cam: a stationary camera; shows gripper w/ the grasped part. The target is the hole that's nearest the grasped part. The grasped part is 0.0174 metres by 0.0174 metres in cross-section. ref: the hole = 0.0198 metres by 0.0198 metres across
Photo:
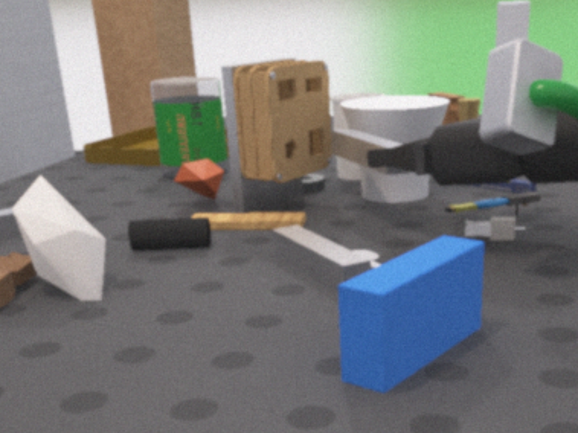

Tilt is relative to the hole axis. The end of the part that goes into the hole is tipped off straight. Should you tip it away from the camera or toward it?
toward

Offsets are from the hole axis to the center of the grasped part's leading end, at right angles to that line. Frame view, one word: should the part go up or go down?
down

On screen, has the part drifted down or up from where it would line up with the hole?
Up

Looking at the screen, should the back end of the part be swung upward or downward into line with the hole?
upward
